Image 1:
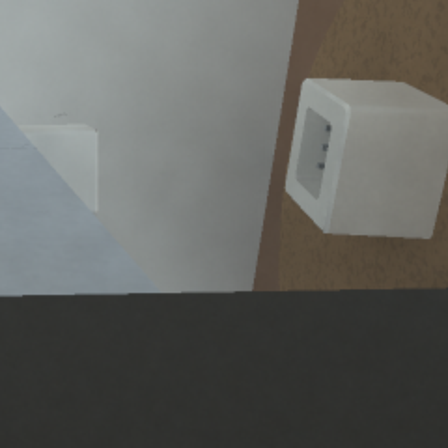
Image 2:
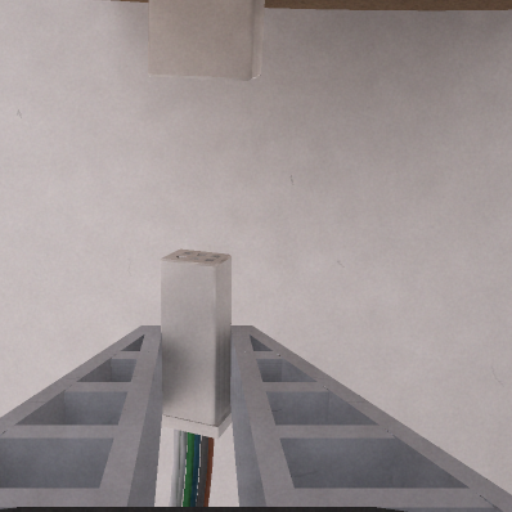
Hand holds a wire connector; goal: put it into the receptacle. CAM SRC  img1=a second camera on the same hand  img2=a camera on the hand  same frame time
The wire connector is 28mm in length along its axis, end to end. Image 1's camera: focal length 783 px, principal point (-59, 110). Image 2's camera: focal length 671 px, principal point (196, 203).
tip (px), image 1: (92, 167)
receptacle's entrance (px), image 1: (312, 152)
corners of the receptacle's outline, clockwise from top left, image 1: (307, 105), (332, 124), (318, 202), (294, 178)
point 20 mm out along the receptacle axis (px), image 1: (149, 145)
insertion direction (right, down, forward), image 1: [1.00, 0.04, -0.05]
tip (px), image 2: (196, 256)
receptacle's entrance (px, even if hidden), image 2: (206, 76)
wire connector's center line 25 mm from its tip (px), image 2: (196, 402)
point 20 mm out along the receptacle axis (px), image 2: (202, 197)
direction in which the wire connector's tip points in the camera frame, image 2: [0.00, -0.99, -0.17]
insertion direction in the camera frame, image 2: [0.03, -0.97, -0.24]
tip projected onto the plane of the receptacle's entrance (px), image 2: (202, 79)
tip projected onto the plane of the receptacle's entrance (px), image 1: (335, 179)

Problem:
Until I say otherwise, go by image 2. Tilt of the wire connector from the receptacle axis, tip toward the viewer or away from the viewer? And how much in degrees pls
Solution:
away, 4°

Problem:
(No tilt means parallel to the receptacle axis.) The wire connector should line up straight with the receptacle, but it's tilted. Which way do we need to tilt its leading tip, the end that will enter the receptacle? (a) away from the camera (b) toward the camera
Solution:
b

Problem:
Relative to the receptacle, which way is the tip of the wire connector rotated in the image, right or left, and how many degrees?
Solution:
Left, 2 degrees

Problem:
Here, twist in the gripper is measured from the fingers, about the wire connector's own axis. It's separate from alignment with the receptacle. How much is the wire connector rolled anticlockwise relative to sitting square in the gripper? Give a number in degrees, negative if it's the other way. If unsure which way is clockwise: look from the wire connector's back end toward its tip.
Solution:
24

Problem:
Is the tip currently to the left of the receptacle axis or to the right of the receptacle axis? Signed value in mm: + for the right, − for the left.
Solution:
-0.7

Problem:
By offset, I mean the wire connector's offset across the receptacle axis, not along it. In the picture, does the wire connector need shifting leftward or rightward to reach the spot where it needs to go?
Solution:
It needs shifting rightward.

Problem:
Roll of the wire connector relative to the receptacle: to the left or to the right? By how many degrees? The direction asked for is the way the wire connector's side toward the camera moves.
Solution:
left, 13°

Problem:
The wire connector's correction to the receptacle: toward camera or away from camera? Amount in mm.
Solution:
Away from camera, 7.2 mm.

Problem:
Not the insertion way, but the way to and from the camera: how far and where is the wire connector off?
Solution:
7.2 mm too close to the camera

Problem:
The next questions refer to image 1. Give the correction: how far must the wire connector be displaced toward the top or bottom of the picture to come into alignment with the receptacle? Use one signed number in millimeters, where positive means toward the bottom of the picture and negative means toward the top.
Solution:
-3.1 mm

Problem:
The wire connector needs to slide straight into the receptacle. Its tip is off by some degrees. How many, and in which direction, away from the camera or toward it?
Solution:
3 degrees, away from the camera.

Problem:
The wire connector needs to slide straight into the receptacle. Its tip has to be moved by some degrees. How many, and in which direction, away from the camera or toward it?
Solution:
3 degrees, toward the camera.
